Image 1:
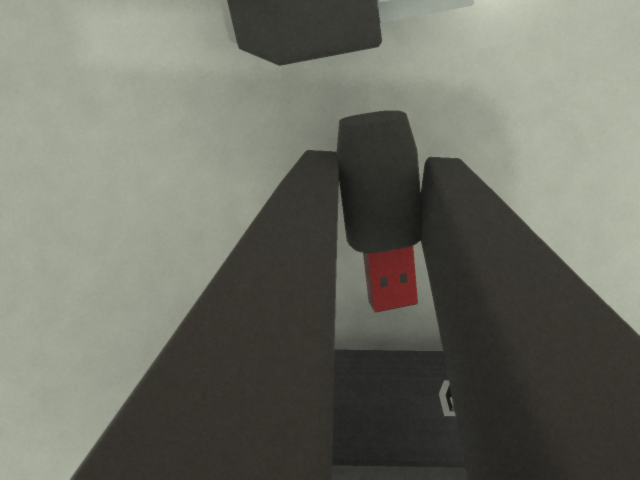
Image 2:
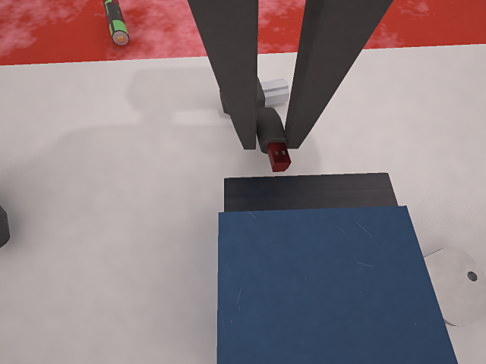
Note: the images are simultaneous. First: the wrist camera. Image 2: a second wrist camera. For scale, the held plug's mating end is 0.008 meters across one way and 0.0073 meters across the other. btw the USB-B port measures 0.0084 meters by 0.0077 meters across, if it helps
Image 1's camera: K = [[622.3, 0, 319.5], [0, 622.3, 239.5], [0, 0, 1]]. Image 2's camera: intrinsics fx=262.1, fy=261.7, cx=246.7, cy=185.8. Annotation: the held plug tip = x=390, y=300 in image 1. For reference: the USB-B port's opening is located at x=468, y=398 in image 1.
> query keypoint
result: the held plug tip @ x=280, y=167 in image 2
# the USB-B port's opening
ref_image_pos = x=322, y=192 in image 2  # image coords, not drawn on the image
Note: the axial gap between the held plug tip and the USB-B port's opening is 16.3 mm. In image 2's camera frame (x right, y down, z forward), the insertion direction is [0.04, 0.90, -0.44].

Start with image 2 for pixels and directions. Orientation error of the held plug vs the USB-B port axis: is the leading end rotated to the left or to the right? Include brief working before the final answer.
Leading end at x=280, y=167
30 mm back along its center line: x=266, y=119
If it were straight, that would be at x=275, y=115
The difference has a component of 9.1 px to the left
At about 1.99 px/mm, that's 9.1 / 1.99 = 4.6 mm
Its back end leans asin(4.6 / 30) = 9° that way, so its leading end points to the right
Final answer: Right
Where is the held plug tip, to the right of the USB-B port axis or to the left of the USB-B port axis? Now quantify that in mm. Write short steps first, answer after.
Leading end at x=280, y=167, USB-B port at x=322, y=192
Gap along the axis ≈ 16.3 mm
Pushed straight in, it lands at x=284, y=200
Its miss has a component of 39.3 px to the left
Scale that way ≈ 2.47 px/mm
Offset = 39.3 / 2.47 = 15.9 mm
Final answer: 15.9 mm left
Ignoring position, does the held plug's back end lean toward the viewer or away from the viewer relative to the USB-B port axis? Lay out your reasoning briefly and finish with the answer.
Leading end at x=280, y=167
30 mm back along its center line: x=266, y=119
If it were straight, that would be at x=275, y=115
The difference has a component of 1.1 px away from the viewer
At about 1.32 px/mm, that's 1.1 / 1.32 = 0.8 mm
Its back end leans asin(0.8 / 30) = 2° that way, so its leading end points toward the viewer
Final answer: Away
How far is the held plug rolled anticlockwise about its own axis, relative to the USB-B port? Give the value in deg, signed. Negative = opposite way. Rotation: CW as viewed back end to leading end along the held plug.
11
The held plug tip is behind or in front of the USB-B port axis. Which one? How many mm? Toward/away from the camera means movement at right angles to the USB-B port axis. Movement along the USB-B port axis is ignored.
3.4 mm behind
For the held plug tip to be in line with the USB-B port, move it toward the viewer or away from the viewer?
Toward
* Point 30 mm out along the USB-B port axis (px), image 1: x=489, y=250
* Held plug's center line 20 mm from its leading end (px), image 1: x=380, y=196
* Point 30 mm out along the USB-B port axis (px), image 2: x=312, y=132
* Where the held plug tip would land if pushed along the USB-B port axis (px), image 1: x=385, y=373
